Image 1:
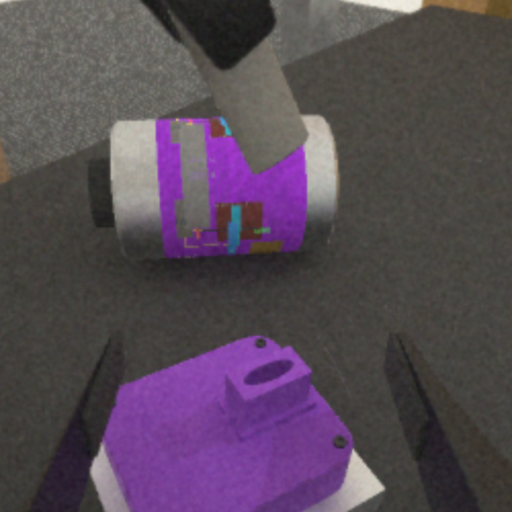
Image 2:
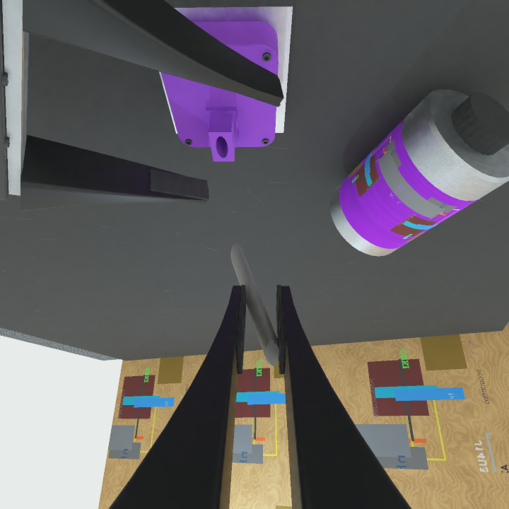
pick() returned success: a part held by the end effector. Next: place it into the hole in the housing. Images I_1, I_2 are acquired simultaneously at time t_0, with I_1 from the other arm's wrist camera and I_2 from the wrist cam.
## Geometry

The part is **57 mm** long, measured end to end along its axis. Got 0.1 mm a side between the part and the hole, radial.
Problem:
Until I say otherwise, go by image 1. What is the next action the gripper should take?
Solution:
Tilt the part's rear end 28° right, pivoting on its tip. Shift the part 1 mm right and 11 mm to the near side. Then push it straight in.
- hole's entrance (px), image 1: (268, 372)
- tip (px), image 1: (281, 156)
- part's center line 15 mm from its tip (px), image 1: (253, 96)
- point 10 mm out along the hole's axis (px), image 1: (270, 348)
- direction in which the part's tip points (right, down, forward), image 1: [0.44, 0.73, 0.53]
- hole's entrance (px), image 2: (221, 147)
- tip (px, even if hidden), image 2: (236, 255)
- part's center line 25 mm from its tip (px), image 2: (250, 292)
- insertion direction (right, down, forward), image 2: [0.01, -0.90, 0.44]
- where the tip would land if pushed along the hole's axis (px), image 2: (240, 154)
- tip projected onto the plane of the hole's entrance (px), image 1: (268, 343)
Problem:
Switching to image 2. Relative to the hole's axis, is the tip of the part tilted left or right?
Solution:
left
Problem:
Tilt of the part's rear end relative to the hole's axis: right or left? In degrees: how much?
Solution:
14° right
